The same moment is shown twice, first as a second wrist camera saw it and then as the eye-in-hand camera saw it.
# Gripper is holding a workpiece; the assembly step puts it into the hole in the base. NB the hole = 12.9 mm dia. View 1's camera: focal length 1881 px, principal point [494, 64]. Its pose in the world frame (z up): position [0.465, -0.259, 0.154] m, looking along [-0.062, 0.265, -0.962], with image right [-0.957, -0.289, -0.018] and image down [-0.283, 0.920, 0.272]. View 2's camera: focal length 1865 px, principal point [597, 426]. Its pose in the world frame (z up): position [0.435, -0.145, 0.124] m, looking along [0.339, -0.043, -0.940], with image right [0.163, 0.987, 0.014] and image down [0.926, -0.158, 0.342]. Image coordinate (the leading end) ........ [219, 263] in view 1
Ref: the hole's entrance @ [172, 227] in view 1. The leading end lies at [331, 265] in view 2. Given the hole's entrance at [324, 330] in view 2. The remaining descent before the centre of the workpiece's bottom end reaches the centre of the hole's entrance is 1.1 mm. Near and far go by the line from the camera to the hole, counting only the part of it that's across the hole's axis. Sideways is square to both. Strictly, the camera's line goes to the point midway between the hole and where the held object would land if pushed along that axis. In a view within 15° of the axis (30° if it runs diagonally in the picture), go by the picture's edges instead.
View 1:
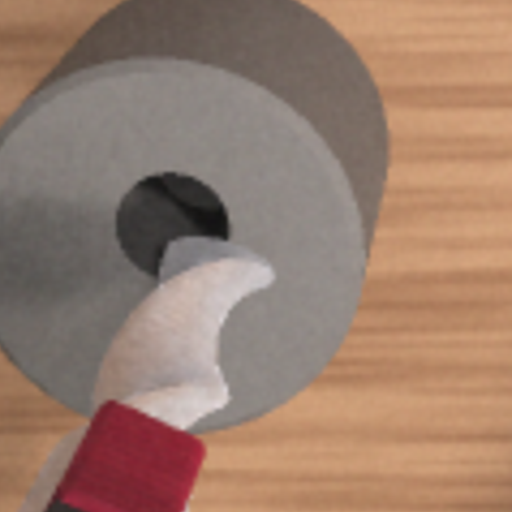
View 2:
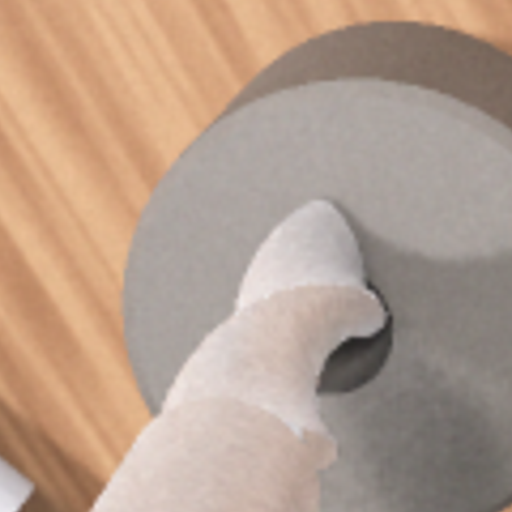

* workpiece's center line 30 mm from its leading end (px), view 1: [169, 374]
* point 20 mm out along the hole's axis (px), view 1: [136, 296]
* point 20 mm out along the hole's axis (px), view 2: [294, 400]
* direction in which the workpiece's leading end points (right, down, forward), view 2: [0.00, -0.35, 0.94]
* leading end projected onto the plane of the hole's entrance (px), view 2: [333, 262]
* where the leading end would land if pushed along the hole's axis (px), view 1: [221, 259]
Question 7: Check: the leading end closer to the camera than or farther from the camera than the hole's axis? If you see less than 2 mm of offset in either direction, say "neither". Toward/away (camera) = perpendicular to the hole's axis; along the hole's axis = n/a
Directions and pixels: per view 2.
closer
